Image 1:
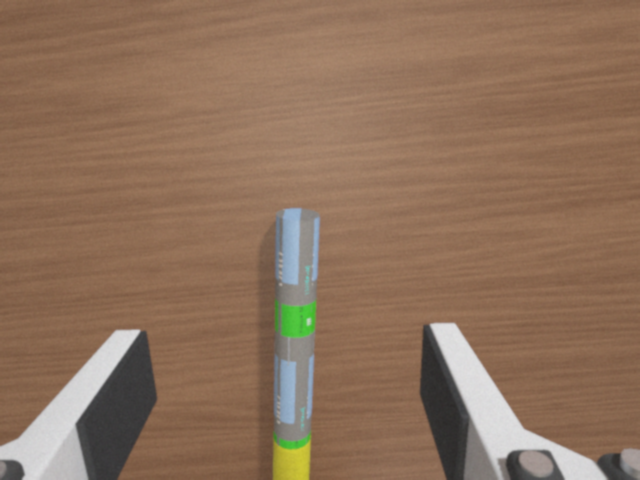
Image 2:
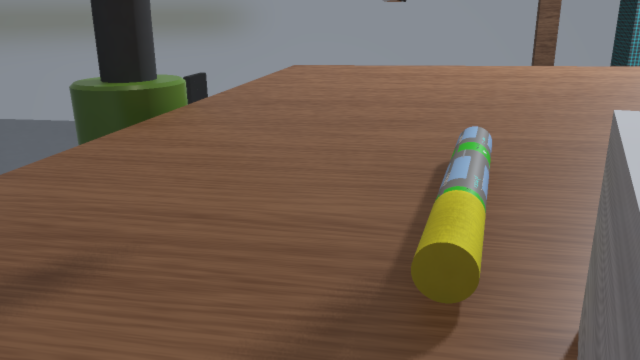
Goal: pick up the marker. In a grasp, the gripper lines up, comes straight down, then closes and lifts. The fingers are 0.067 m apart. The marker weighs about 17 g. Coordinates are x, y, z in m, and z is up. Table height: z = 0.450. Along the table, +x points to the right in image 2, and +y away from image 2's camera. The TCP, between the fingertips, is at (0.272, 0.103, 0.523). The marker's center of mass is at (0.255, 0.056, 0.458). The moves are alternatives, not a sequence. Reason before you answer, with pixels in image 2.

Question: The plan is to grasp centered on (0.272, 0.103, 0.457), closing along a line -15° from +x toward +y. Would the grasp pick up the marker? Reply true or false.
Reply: Open fingertips: (398, 150) and (553, 158)
Their height above the table: 0.007 m
Way in: clear.
The fingers overlap it by 0.009 m from their tips.
Width at the pads: 0.016 m
Once gripped, the pads press on it head-on.
Weight: about 17 g
Center of mass: (464, 186), 0.051 m horizontally from the middle of where it's gripped
The pads can hold that.
Answer: true

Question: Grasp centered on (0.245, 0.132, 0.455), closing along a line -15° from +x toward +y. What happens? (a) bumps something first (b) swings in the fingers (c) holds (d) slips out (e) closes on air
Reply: Open fingertips: (338, 142) and (472, 149)
Their height above the table: 0.005 m
Way in: a finger hits the marker at (474, 131).
Answer: a
